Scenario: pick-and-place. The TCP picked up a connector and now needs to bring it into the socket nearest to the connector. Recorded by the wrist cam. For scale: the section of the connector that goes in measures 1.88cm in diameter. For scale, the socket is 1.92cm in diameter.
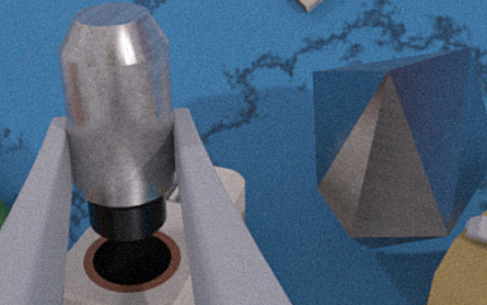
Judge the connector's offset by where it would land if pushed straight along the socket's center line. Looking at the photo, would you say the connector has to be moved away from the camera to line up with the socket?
No
